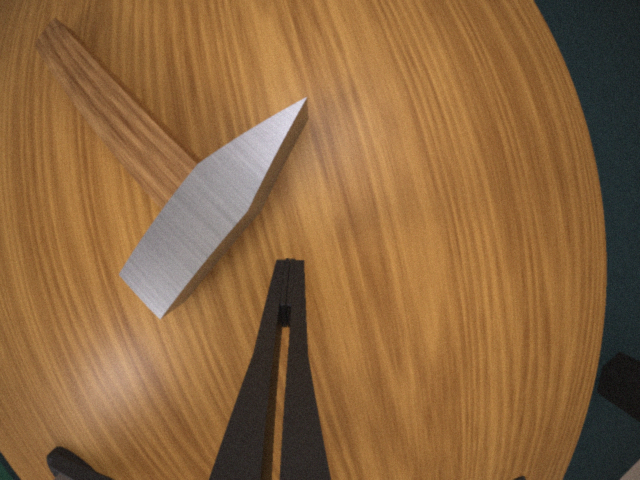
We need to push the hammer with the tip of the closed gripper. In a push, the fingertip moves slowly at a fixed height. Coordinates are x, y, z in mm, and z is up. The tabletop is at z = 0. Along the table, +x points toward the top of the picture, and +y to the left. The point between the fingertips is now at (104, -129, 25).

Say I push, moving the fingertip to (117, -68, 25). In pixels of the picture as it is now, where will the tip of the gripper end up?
(165, 240)

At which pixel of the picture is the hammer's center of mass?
(189, 202)

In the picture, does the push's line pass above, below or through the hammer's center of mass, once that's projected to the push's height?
Below it

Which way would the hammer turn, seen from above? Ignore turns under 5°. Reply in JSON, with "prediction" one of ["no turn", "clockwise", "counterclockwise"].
{"prediction": "clockwise"}

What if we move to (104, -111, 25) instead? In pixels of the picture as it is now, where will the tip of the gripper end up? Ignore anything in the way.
(251, 269)

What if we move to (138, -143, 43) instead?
(324, 188)

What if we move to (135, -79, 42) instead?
(167, 200)
